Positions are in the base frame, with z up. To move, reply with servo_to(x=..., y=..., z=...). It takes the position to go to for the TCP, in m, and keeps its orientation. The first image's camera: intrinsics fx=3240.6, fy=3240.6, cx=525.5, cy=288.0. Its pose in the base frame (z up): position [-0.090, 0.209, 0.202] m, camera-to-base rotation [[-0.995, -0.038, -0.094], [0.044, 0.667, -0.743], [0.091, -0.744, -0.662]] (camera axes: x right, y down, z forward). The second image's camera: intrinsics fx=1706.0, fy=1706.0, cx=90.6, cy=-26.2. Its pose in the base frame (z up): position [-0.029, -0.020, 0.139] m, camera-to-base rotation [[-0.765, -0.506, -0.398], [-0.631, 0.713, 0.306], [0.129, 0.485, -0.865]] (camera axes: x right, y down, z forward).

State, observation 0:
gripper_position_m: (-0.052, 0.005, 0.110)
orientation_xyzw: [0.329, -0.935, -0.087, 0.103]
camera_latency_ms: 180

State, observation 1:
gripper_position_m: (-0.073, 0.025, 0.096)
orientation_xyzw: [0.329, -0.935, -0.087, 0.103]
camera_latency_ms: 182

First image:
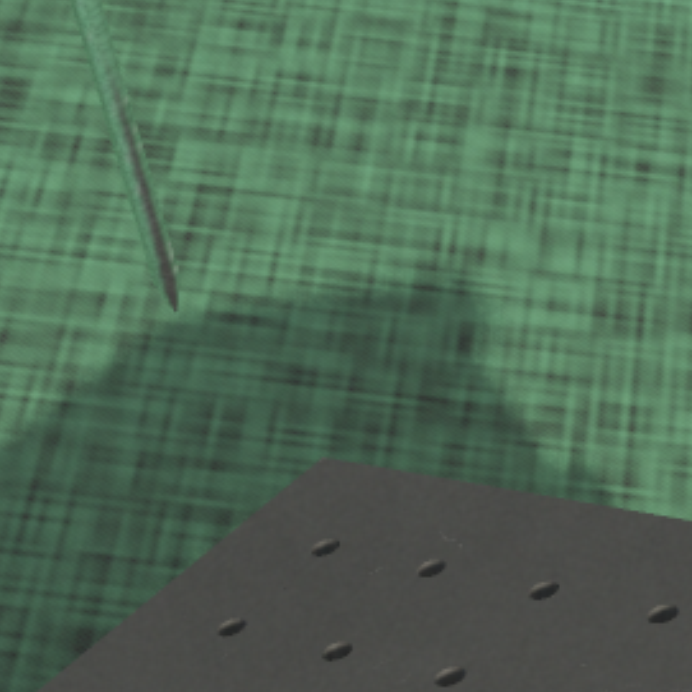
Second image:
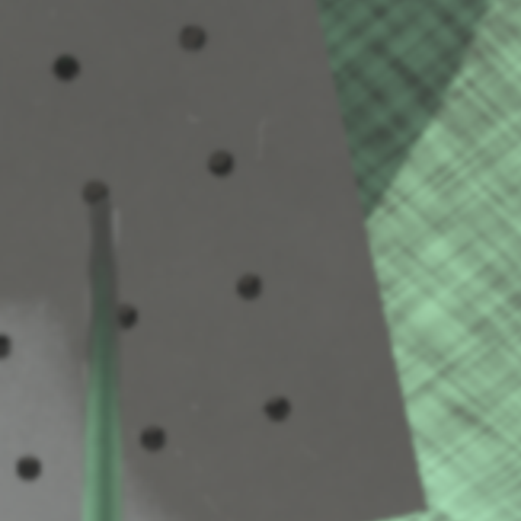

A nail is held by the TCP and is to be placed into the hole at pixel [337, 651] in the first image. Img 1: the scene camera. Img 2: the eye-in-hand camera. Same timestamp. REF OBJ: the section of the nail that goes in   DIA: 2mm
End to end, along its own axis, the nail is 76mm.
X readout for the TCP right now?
-0.073

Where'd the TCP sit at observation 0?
(-0.052, 0.005, 0.110)

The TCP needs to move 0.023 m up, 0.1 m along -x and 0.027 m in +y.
servo_to(x=-0.173, y=0.052, z=0.119)
